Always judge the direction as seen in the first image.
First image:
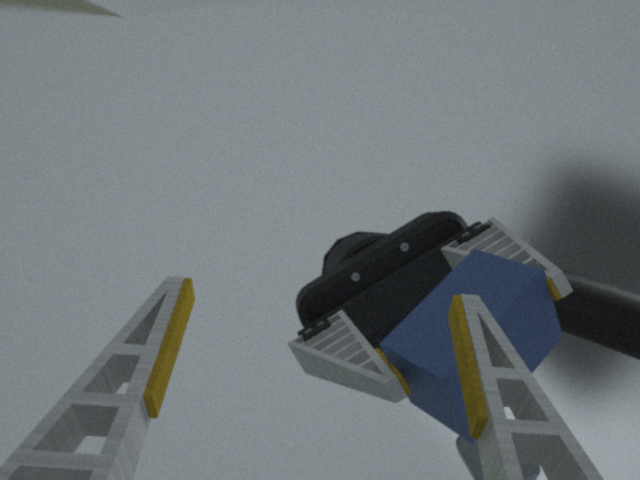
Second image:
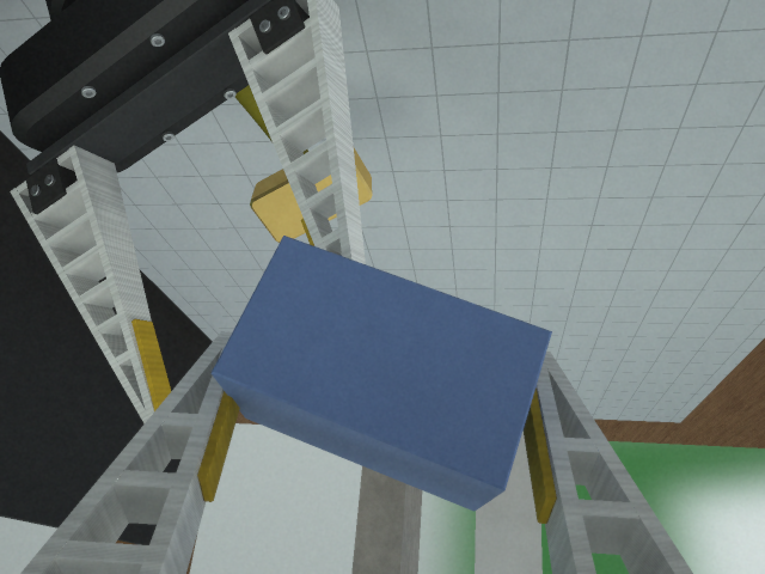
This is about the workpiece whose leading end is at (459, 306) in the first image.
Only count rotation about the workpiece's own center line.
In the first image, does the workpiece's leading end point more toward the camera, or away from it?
Toward
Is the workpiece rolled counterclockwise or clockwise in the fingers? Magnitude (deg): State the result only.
Counterclockwise, 18°
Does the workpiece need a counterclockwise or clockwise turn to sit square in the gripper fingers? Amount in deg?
Clockwise, 18°
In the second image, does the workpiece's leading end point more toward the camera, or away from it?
Away
